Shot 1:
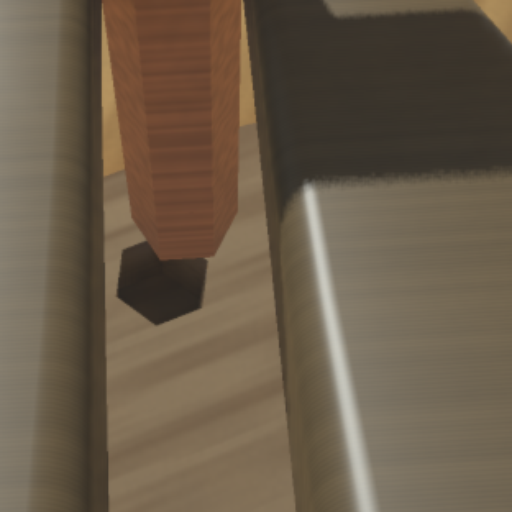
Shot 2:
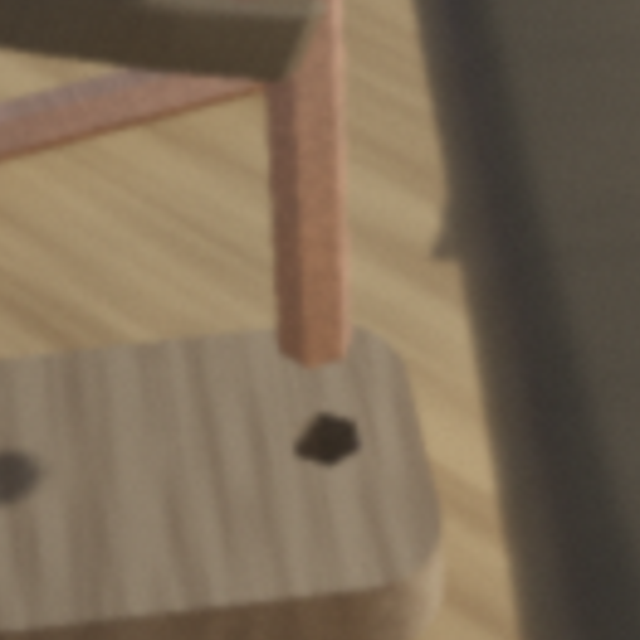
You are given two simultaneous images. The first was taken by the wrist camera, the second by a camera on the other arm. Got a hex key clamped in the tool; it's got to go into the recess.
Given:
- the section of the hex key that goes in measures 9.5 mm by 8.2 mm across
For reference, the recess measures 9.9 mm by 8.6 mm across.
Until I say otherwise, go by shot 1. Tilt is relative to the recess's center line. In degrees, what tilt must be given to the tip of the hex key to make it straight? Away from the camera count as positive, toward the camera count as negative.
-3°

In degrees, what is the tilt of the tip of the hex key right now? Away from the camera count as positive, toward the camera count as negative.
+3°

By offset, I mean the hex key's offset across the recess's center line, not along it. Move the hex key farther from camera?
Yes

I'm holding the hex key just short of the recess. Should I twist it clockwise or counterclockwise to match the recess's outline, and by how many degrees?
Counterclockwise, 20 degrees.

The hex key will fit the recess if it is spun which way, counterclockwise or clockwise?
counterclockwise

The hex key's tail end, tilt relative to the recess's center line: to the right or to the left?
Left

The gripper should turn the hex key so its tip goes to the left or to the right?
So the tip goes to the left.
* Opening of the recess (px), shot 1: [162, 278]
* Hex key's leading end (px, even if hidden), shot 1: [184, 217]
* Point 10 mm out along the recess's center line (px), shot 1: [168, 240]
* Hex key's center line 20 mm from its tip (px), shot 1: [179, 126]
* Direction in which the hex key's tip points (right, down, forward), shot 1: [0.03, 0.43, 0.90]
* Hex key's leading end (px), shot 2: [314, 347]
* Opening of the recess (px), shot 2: [325, 438]
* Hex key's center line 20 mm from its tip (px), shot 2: [309, 219]
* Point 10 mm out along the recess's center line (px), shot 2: [324, 385]
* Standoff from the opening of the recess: 17.6 mm
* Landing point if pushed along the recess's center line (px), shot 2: [317, 443]
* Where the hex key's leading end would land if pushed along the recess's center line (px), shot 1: [172, 286]
